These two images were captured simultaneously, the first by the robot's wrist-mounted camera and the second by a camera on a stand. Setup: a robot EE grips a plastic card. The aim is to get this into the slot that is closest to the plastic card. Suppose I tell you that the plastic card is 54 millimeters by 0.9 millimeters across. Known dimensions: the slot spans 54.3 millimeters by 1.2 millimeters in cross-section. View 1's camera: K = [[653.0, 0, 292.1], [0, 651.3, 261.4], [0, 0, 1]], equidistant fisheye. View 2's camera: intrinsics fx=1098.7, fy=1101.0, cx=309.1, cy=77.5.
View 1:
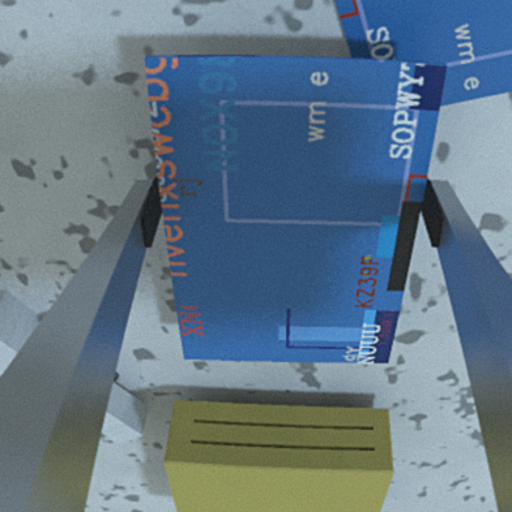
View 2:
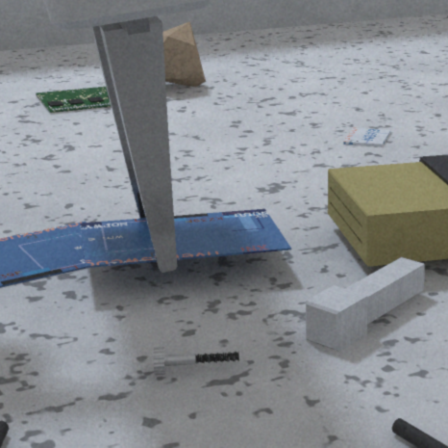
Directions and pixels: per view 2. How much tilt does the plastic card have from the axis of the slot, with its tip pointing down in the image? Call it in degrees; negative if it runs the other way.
0

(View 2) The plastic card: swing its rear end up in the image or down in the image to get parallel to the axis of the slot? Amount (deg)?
0°

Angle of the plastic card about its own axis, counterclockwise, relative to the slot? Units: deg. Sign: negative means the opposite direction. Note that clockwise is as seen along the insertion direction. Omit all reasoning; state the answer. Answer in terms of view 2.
+1

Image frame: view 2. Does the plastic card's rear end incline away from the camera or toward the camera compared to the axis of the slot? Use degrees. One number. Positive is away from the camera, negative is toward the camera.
-1

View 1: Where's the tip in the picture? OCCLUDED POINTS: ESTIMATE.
(286, 361)

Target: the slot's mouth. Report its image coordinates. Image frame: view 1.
(283, 425)

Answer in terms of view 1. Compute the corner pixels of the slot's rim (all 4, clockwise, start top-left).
(197, 419), (369, 426), (370, 429), (196, 422)

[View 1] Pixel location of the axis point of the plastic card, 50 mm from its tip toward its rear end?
(291, 213)

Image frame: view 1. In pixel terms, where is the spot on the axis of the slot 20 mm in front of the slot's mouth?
(285, 386)

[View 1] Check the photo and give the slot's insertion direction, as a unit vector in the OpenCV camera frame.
[-0.03, 0.73, 0.68]

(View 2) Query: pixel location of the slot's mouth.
(345, 222)

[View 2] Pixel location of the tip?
(277, 228)

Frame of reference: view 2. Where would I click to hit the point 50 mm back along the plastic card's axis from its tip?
(166, 237)

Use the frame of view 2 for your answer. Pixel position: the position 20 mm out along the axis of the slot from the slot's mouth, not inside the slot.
(302, 225)

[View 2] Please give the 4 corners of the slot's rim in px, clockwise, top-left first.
(330, 202), (361, 241), (361, 243), (330, 204)

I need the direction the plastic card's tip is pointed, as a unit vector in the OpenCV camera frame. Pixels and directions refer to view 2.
[0.97, -0.05, 0.24]

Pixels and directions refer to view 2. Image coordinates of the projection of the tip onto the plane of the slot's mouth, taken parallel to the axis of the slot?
(345, 222)

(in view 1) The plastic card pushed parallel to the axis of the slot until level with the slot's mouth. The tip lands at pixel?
(283, 425)

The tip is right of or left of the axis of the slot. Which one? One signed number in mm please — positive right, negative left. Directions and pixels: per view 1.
0

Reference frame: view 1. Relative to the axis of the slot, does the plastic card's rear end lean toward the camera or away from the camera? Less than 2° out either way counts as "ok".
ok
